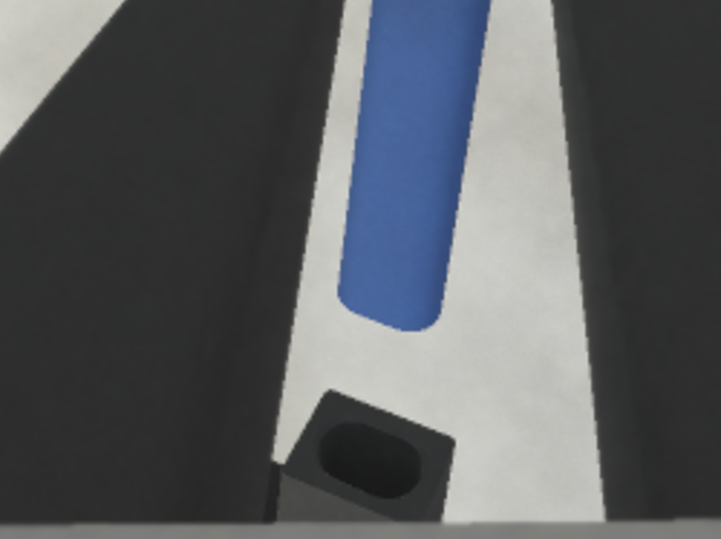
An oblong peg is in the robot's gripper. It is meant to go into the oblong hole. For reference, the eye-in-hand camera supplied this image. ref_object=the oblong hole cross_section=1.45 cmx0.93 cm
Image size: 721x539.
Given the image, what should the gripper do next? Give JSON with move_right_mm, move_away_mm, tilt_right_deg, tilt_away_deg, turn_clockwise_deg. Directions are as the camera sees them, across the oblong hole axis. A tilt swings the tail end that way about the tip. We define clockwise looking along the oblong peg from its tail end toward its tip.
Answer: {"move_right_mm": 0.4, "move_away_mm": 0.3, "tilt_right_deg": 0, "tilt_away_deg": 0, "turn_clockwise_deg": 0}
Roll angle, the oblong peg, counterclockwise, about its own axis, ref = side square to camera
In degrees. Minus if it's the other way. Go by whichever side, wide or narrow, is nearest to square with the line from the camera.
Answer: -17
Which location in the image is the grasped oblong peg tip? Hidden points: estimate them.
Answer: (389, 298)
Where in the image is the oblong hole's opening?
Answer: (370, 455)
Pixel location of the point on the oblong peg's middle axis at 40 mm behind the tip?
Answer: (426, 32)
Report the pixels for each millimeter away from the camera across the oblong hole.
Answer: 6.6
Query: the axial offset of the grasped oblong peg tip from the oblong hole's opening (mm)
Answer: 28.1 mm
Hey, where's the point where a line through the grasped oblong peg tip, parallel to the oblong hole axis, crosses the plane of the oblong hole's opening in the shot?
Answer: (367, 456)
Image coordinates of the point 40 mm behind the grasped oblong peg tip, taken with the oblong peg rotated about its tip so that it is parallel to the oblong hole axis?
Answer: (426, 33)
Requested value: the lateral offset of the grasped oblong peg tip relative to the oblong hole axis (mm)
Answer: 0.4 mm
